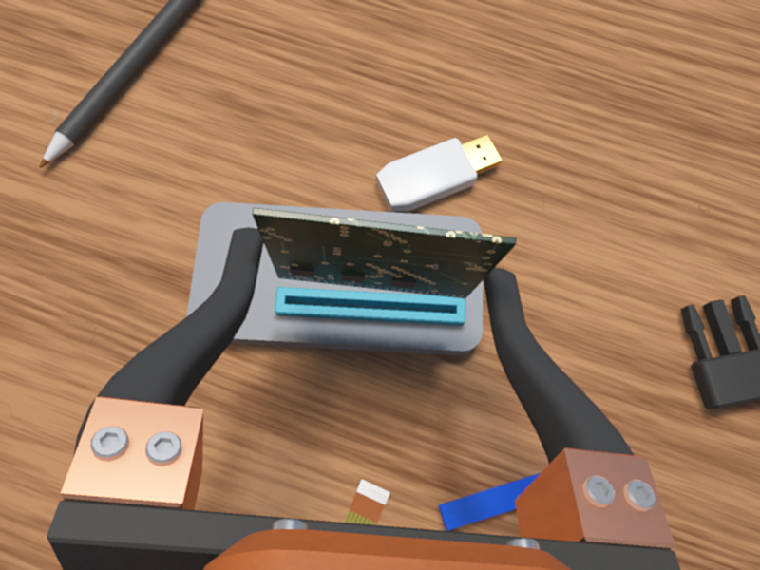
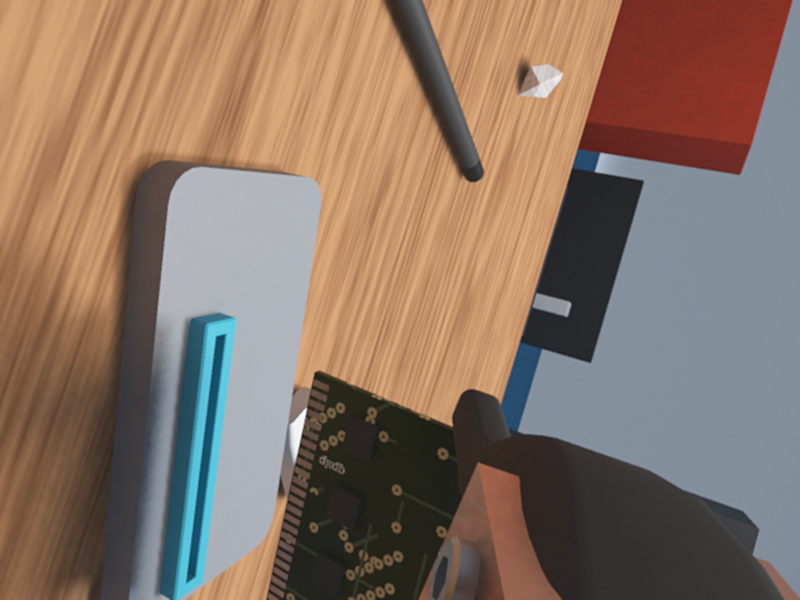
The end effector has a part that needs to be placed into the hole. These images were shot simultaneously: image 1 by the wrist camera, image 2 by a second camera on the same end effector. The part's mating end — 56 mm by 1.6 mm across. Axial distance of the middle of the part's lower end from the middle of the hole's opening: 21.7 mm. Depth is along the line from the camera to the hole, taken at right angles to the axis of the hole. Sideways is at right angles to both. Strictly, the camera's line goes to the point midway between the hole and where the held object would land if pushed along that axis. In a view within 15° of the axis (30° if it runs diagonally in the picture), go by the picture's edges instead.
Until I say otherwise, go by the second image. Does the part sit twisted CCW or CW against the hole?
It sits twisted 3° CW.

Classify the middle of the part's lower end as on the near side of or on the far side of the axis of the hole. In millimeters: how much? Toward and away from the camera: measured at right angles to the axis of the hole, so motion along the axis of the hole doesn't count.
0 mm

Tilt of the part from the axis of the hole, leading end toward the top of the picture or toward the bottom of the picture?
up

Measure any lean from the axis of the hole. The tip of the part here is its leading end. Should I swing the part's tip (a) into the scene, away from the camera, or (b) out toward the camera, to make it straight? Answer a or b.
b

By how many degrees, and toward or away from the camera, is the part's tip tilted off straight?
2 degrees, away from the camera.
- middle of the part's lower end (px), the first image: (372, 286)
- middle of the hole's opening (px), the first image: (371, 304)
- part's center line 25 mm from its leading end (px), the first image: (377, 263)
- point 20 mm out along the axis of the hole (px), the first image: (372, 287)
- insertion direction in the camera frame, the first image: [-0.04, 0.30, 0.95]
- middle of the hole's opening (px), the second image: (205, 463)
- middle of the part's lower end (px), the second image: (288, 503)
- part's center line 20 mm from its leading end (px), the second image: (372, 550)
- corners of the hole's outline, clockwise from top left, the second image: (216, 336), (226, 334), (195, 577), (186, 584)
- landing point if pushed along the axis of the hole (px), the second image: (204, 464)
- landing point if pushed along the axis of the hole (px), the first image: (371, 305)

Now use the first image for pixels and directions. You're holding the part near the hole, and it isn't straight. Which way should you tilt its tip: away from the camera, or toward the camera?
toward
